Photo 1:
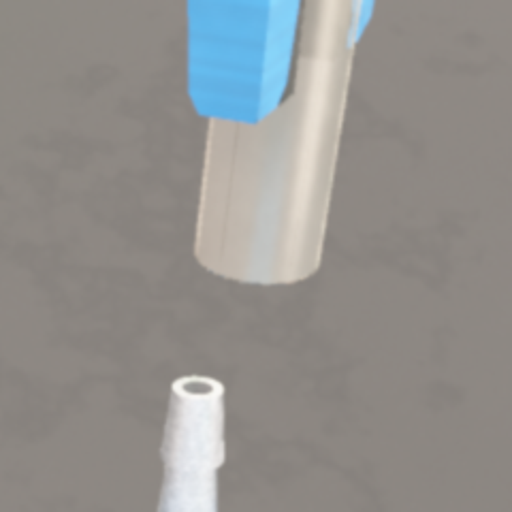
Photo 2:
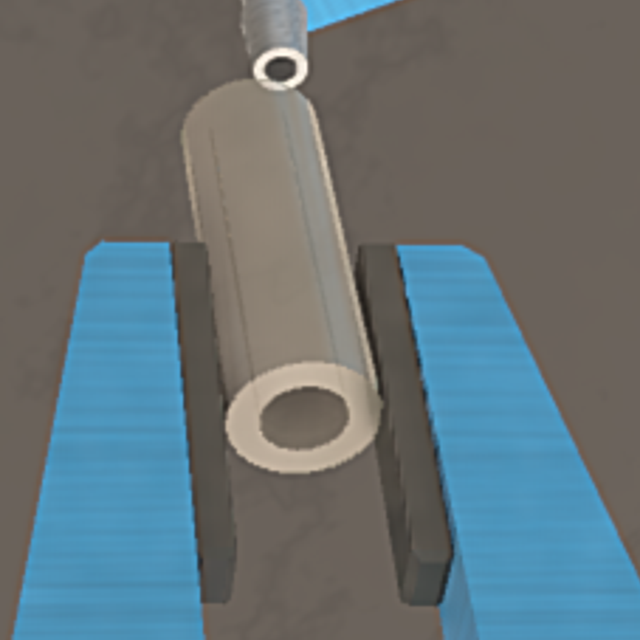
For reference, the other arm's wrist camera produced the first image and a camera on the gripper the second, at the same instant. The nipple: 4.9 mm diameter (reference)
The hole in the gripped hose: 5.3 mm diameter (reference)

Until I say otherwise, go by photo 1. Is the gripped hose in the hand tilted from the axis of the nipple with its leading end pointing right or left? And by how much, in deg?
Left, 2.0°

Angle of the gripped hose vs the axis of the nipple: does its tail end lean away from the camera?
No

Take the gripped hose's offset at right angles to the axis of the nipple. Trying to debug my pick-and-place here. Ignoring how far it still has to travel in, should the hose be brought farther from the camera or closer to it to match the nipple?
Closer

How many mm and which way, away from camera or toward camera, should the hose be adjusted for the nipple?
2 mm toward the camera.
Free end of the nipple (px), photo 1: (197, 387)
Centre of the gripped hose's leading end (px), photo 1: (256, 260)
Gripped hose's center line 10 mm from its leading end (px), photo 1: (274, 130)
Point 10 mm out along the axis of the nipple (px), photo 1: (208, 264)
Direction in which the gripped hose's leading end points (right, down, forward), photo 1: [-0.03, 0.82, 0.56]
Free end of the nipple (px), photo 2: (280, 69)
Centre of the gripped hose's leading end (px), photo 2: (248, 130)
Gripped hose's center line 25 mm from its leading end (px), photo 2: (298, 391)
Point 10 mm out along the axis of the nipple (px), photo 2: (294, 162)
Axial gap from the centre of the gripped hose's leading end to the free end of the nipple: 10 mm
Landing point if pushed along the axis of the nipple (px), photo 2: (238, 40)
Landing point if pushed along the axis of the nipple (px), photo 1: (244, 378)

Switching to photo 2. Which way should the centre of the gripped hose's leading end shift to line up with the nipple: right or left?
Right

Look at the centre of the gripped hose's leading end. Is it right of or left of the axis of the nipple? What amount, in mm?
Left, 3 mm

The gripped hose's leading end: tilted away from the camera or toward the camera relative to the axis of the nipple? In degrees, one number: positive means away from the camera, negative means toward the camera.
2.3

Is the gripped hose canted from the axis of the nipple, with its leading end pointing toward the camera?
No
